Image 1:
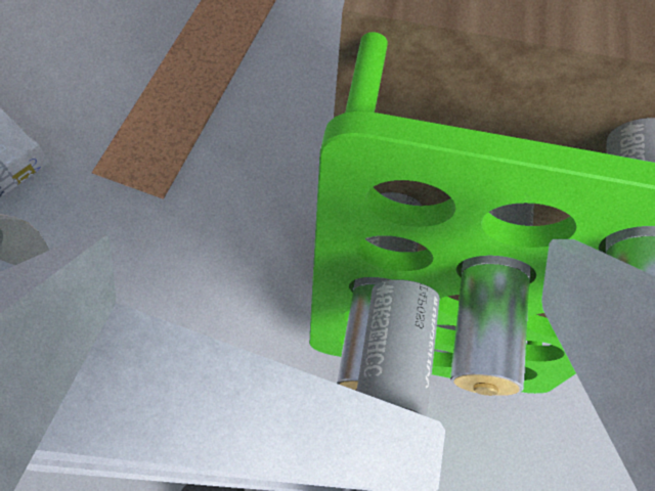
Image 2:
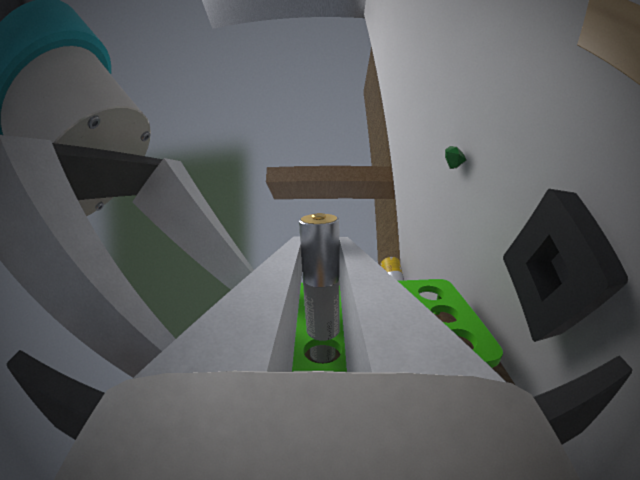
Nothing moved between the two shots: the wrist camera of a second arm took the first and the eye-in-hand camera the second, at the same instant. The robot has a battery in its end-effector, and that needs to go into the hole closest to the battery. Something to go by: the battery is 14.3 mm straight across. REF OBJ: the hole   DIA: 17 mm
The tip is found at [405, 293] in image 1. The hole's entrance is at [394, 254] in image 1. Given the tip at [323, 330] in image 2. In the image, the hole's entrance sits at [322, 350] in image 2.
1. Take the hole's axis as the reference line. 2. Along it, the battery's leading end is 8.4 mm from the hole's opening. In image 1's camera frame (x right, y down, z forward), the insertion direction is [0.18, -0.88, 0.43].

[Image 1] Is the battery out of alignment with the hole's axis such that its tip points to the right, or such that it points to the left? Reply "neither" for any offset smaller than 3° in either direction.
neither
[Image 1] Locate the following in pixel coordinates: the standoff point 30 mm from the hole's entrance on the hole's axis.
[373, 388]
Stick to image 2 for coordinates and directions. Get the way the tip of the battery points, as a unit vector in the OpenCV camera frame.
[0.03, 0.94, 0.34]
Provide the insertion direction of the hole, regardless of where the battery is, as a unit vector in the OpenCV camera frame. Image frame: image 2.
[0.01, 0.94, 0.35]
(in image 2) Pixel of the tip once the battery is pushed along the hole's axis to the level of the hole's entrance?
[323, 344]
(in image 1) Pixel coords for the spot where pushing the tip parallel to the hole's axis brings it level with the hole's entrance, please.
[410, 257]
